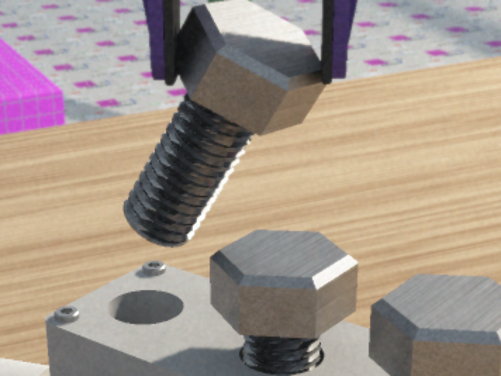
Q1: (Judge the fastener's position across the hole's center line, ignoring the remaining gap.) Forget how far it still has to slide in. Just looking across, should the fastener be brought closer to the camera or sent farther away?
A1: farther away
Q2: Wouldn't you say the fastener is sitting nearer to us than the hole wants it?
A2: Yes
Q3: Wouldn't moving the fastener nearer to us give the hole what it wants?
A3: No
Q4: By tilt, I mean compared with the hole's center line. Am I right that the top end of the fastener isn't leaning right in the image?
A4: No
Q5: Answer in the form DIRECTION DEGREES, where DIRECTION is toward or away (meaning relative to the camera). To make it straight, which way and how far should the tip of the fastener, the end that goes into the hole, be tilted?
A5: toward 16
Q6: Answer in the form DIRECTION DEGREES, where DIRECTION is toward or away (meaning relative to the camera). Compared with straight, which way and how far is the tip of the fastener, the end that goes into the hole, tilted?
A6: away 16
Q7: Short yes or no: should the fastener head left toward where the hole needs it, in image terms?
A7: Yes
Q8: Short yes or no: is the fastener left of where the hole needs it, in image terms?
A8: No
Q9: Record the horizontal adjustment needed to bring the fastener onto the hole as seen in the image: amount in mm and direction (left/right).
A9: 4 mm left
